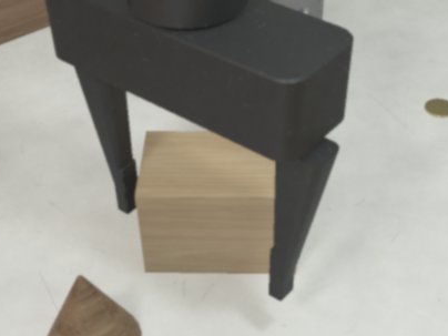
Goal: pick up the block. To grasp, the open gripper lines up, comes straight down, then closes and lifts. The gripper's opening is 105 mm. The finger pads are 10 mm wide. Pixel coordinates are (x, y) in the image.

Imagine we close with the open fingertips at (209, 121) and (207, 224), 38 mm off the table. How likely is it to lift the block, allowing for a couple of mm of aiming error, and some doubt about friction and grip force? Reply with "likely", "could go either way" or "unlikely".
unlikely
